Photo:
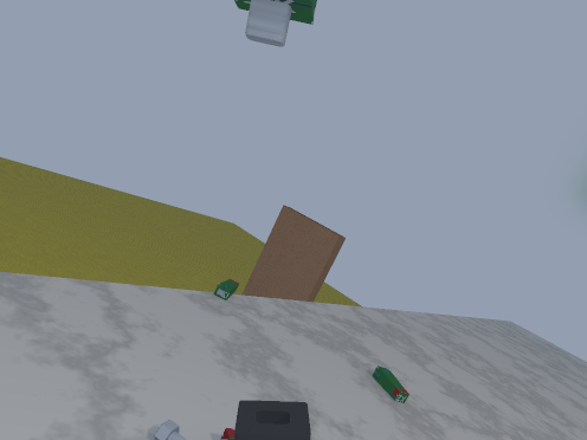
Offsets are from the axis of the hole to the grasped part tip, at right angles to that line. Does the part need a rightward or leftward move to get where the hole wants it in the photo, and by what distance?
Rightward, 3.6 mm
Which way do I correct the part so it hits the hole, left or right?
right
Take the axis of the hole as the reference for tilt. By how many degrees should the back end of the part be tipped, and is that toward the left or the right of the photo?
10°, toward the left.
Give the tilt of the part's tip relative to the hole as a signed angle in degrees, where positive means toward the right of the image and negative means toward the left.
-10°
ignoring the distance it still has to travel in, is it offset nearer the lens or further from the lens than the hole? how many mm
further from the lens, 1.4 mm
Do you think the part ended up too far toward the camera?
No
